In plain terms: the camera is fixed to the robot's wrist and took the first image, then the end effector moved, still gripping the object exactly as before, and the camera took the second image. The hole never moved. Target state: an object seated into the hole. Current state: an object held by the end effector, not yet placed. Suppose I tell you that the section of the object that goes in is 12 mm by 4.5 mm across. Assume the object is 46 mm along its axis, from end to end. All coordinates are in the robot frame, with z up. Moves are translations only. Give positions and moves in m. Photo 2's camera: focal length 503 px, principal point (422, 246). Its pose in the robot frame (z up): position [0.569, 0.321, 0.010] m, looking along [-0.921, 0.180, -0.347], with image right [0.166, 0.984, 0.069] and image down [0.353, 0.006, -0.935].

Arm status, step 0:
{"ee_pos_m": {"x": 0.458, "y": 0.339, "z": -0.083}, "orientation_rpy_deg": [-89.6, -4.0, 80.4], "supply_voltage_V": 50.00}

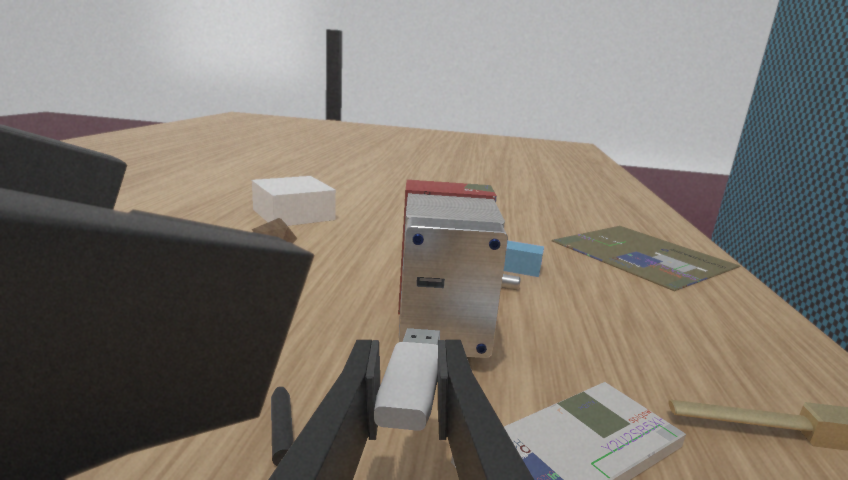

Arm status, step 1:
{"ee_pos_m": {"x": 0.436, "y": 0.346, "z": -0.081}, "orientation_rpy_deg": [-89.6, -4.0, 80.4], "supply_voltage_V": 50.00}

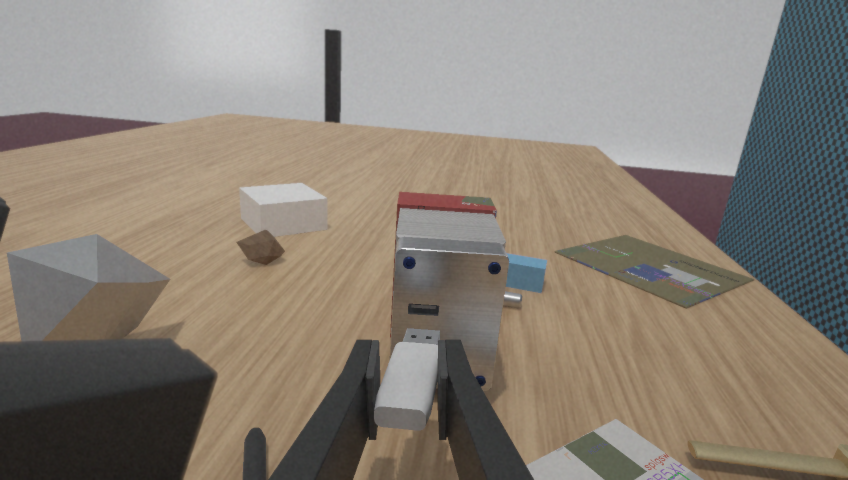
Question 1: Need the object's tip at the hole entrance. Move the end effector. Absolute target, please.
{"x": 0.417, "y": 0.349, "z": -0.081}
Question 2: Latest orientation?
[-89.6, -4.0, 80.4]
